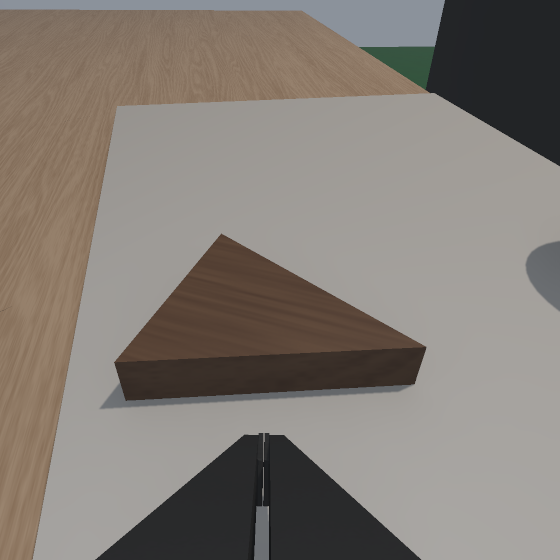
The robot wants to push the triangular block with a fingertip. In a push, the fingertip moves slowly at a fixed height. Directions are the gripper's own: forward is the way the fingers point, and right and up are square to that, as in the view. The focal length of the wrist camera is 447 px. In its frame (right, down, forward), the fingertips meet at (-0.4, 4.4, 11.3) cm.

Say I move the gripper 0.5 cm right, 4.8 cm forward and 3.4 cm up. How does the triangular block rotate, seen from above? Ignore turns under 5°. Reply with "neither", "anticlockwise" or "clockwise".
anticlockwise

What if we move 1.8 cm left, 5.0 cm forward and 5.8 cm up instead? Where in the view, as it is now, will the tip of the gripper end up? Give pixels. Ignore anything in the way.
(216, 234)
